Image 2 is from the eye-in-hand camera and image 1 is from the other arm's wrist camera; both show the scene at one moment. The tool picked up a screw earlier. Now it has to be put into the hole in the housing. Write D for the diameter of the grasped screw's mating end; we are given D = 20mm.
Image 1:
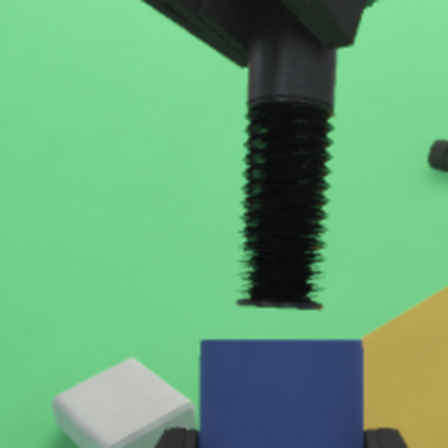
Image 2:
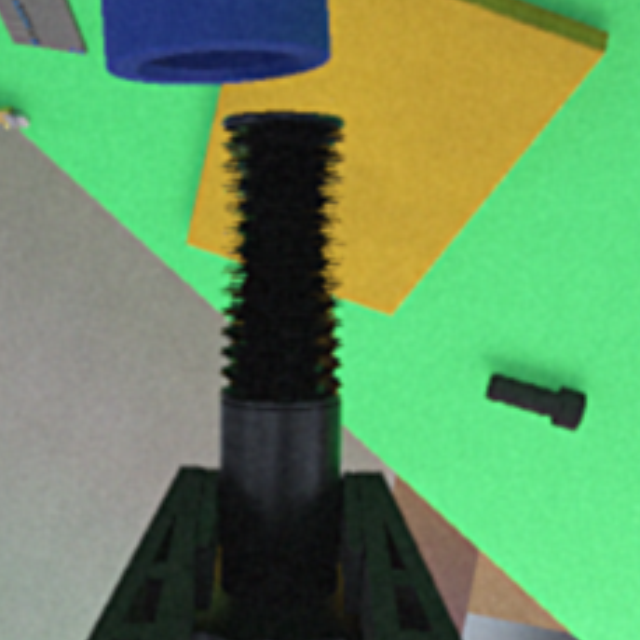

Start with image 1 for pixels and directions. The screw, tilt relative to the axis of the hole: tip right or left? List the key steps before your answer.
Tip at [279, 308]
50 mm back along its center line: [291, 80]
If it were straight, that would be at [279, 83]
The difference has a component of 12.6 px right
At about 4.55 px/mm, that's 12.6 / 4.55 = 2.8 mm
Its tail end leans asin(2.8 / 50) = 3° that way, so its tip points left
=> Left

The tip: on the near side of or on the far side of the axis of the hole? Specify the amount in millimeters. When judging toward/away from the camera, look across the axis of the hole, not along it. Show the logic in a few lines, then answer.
Image 1: tip at [279, 308], hole at [281, 339]
Image 2: tip at [283, 118], hole at [219, 66]
Let g be the gap along the axis, d the offset away from image 1's camera, and s the offset to the right in image 1
s ≈ -0.5 mm
In image 1 it looks 6.8 mm out along the axis: 1.0 g = 6.8
In image 2 it looks 9.4 mm across the axis (right is positive): 0.71 d - 0.71 s = 9.4
Solving: g = 6.8 mm, d = 12.7 mm
=> Far side, 12.7 mm

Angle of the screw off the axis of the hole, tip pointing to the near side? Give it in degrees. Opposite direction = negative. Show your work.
Tip at [279, 308]
50 mm back along its center line: [291, 80]
If it were straight, that would be at [279, 83]
The difference has a component of 3.2 px to the near side
At about 1.5 px/mm, that's 3.2 / 1.5 = 2.1 mm
Its tail end leans asin(2.1 / 50) = 2° that way, so its tip points to the far side
=> -2
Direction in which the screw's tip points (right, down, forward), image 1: [-0.06, 1.00, -0.02]
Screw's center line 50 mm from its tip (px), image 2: [280, 437]
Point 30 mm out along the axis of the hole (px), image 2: [232, 273]
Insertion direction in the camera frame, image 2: [-0.06, -1.00, -0.07]
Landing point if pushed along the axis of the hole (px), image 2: [281, 73]
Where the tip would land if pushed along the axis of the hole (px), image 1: [279, 339]

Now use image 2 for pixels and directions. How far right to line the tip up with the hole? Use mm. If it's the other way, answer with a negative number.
-9.1

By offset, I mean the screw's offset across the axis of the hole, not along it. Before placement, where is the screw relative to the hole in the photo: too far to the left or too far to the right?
It's too far to the right.
